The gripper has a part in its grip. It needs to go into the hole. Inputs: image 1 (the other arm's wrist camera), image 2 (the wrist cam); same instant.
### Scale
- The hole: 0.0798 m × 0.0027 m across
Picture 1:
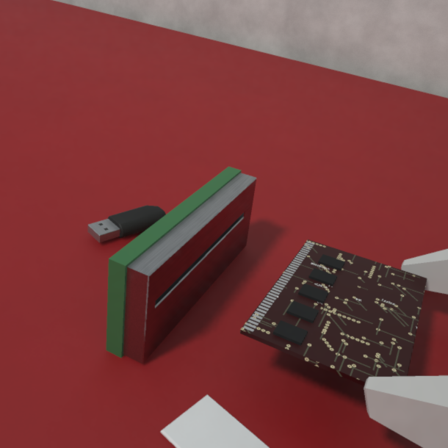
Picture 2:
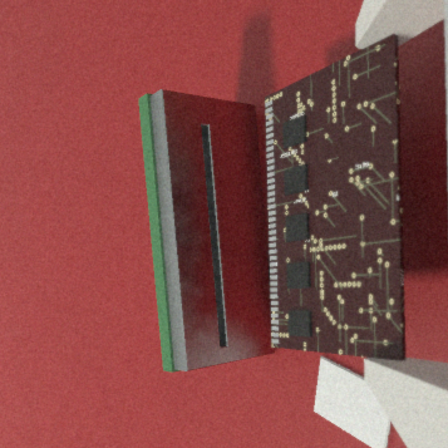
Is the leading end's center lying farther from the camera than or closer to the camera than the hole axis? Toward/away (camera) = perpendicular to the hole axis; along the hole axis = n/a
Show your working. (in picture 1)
Picture 1: leading end at [279, 278], hole at [206, 252]
Picture 2: leading end at [269, 222], hole at [214, 237]
Let g be the gap along the axis, d the offset away from picture 1's camera, and s the offset downward in picture 1
s ≈ -0.4 mm
In picture 1 it looks 30.6 mm out along the axis: 0.94 g + 0.33 d = 30.6
In picture 2 it looks -1.5 mm across the axis (down is positive): -0.73 d + 0.68 s = -1.5
Solving: g = 32.0 mm, d = 1.7 mm
So: Farther
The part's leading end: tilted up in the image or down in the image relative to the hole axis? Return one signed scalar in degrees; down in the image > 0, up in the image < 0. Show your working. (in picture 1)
Leading end at [279, 278]
50 mm back along its center line: [410, 326]
If it were straight, that would be at [409, 328]
The difference has a component of 1.6 px up in the image
At about 2.82 px/mm, that's 1.6 / 2.82 = 0.6 mm
Its rear end leans asin(0.6 / 50) = 1° that way, so its leading end points down in the image
So: 1
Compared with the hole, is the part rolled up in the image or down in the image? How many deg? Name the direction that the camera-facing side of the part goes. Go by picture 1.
Up, 4 deg
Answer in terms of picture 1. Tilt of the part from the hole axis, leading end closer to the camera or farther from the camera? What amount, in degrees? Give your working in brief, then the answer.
If it were straight, the part would be seen about 79° from end-on
It's seen about 78° from end-on
Its rear end leans 79 - 78 = 1° closer to the camera, so its leading end points farther from the camera
So: Farther, 1 deg
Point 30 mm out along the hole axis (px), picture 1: [273, 277]
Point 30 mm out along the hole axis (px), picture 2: [265, 228]
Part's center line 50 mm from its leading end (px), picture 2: [393, 199]
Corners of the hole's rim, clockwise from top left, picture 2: [202, 126], [208, 127], [227, 344], [220, 345]
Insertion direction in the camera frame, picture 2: [-0.65, 0.01, 0.76]
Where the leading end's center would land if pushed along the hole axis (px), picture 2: [215, 232]
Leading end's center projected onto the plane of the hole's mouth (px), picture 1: [208, 251]
